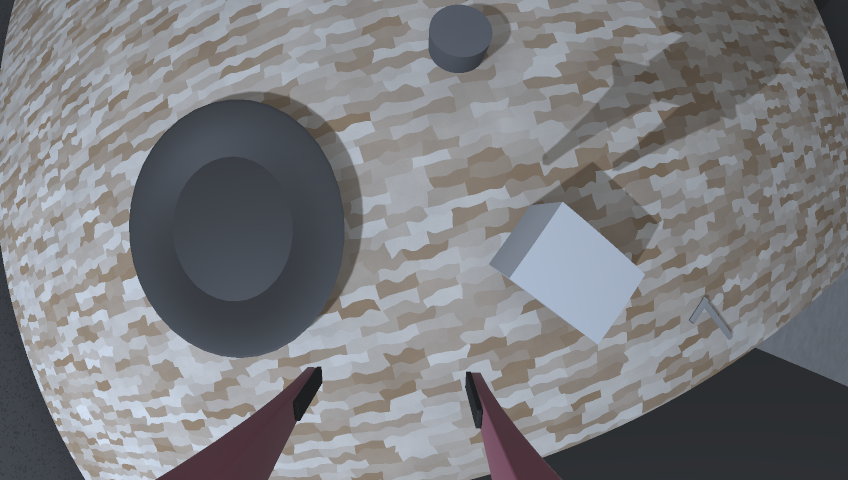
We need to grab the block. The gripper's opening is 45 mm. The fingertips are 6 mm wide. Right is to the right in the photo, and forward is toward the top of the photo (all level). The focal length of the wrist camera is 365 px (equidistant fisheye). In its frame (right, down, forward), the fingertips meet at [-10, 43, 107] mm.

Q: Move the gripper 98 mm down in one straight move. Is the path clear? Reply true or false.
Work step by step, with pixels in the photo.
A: Path of the gripper's tip: [392, 378] to [405, 305]
Height above the table: 171 mm to 73 mm
Nothing is in the way.
Answer: true

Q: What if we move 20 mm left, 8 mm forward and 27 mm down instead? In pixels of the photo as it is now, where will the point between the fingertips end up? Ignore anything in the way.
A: [346, 327]

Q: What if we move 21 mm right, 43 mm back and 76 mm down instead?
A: [443, 390]

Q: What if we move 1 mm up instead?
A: [392, 380]

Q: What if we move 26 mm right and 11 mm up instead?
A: [483, 392]
